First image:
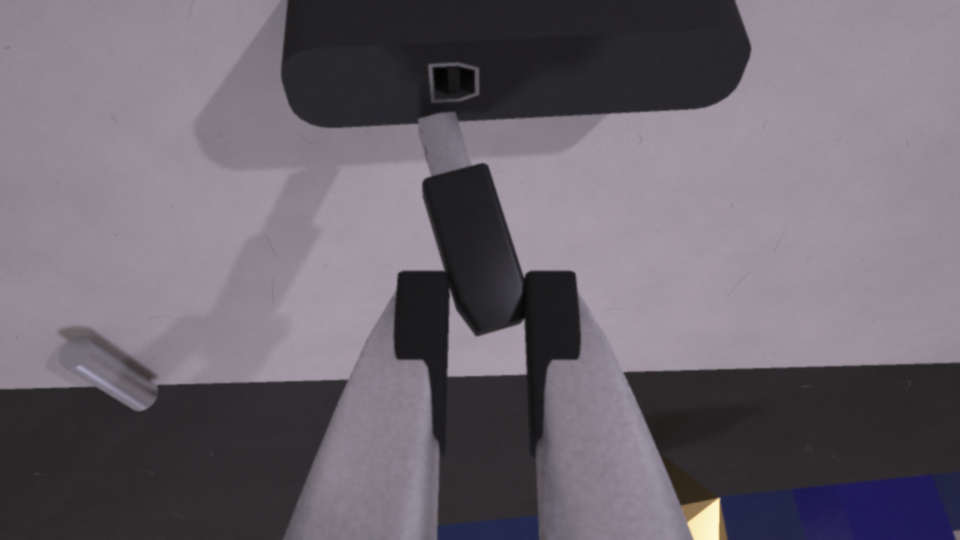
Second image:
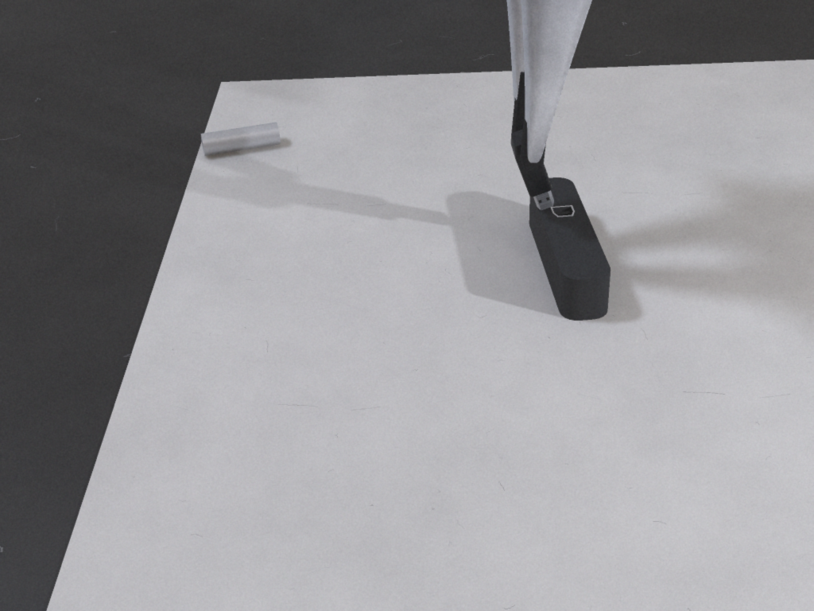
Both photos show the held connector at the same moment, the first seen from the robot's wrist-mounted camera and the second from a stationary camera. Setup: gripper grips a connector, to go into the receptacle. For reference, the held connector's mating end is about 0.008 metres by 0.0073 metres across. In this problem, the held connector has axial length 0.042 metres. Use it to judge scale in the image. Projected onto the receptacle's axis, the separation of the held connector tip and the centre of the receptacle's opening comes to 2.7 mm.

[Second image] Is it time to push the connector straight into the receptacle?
No. Tilt the connector's back end 15° right and 17° to the far side, pivoting on its tip. Shift the connector 8 mm right and 2 mm to the near side. Then push it straight in.
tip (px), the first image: (436, 121)
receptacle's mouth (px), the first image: (454, 82)
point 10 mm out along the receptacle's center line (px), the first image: (457, 123)
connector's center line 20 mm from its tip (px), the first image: (465, 217)
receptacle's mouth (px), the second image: (563, 211)
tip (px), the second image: (545, 203)
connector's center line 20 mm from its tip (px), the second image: (534, 172)
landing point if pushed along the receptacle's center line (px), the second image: (545, 208)
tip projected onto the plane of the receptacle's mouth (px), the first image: (435, 111)
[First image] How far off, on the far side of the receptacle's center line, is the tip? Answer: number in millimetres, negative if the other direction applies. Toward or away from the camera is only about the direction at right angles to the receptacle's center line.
7
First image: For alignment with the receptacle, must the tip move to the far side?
no
